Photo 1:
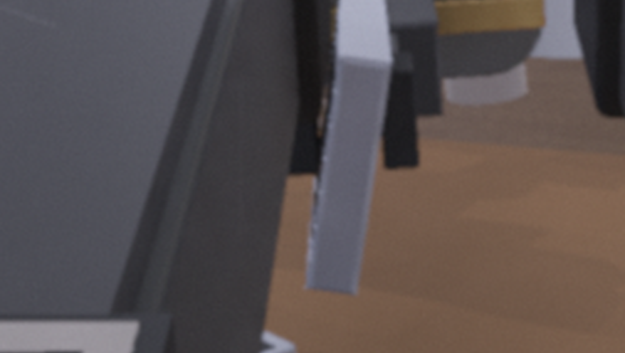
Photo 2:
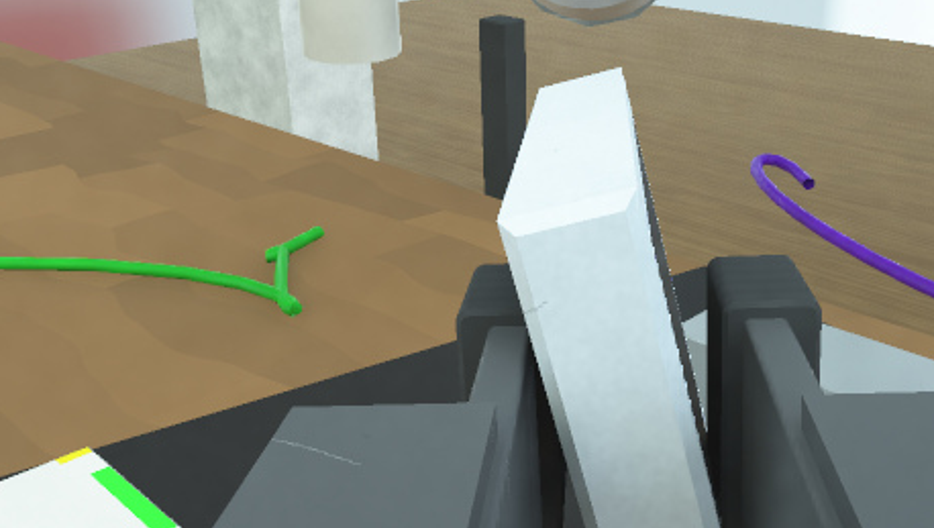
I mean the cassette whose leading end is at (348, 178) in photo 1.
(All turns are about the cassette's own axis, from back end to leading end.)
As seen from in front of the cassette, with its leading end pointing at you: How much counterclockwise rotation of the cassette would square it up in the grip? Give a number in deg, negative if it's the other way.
12
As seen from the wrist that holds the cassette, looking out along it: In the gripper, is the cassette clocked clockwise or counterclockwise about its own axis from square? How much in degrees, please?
12° counterclockwise
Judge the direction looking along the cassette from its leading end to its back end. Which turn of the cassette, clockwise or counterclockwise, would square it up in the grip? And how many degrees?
12° counterclockwise
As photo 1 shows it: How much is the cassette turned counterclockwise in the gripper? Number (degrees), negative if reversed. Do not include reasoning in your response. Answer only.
-12
